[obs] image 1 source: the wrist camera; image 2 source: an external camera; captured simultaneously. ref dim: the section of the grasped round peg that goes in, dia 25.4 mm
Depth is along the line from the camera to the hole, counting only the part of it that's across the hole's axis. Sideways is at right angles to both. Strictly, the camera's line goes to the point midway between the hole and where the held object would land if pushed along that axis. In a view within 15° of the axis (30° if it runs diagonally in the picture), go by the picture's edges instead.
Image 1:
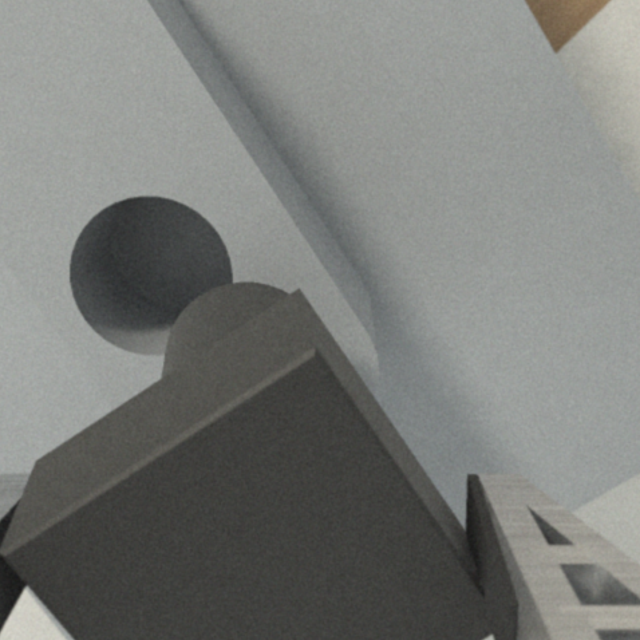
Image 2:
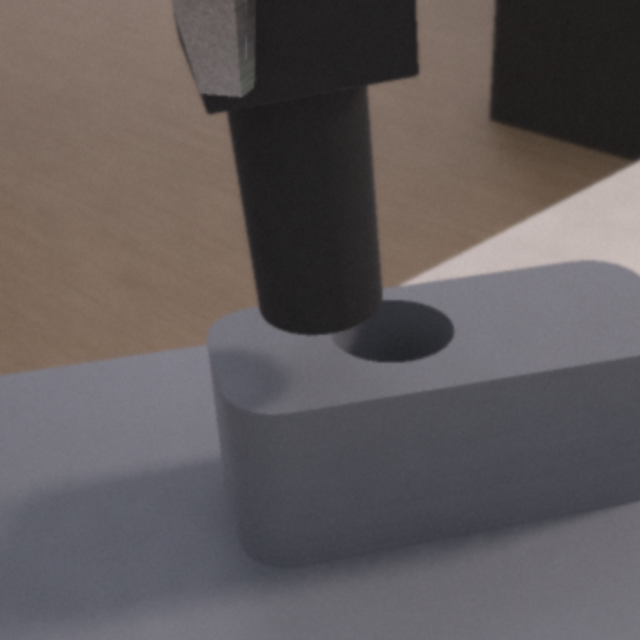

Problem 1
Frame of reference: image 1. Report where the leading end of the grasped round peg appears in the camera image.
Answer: [246, 360]
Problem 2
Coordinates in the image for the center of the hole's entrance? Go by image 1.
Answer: [151, 277]
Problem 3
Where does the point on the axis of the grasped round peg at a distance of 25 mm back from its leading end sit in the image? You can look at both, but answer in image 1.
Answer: [250, 416]
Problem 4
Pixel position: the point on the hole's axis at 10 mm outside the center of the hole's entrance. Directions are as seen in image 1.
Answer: [141, 290]
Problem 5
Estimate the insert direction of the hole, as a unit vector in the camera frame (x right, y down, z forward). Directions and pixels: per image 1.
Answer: [0.00, -0.26, 0.96]
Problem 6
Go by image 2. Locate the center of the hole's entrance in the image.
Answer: [392, 329]
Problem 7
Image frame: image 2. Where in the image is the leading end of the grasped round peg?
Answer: [320, 298]
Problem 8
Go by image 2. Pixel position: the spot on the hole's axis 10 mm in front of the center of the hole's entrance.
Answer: [392, 290]
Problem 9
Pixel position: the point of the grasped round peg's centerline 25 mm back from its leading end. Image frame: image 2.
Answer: [307, 188]
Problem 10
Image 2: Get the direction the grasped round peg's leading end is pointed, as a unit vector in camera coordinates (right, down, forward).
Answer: [0.08, 0.76, 0.64]
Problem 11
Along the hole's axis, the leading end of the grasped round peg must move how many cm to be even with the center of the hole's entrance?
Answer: 1.52 cm
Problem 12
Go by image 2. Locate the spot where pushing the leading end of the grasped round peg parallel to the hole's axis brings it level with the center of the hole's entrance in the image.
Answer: [323, 362]
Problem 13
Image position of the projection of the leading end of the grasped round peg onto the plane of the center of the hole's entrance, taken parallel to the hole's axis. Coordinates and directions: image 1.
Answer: [253, 335]
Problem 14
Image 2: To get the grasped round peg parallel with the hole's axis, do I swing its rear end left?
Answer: no
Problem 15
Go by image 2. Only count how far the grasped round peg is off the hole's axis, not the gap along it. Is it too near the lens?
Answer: Yes
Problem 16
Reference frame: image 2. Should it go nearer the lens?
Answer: No
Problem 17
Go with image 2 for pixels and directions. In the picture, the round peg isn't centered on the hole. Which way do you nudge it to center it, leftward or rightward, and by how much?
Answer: Rightward, 15.0 mm
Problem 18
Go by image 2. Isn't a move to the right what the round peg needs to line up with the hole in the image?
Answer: Yes
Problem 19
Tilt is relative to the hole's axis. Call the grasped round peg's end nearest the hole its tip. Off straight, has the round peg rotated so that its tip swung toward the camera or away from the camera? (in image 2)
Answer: Away from the camera
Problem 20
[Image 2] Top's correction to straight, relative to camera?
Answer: 4.9° away from the camera.
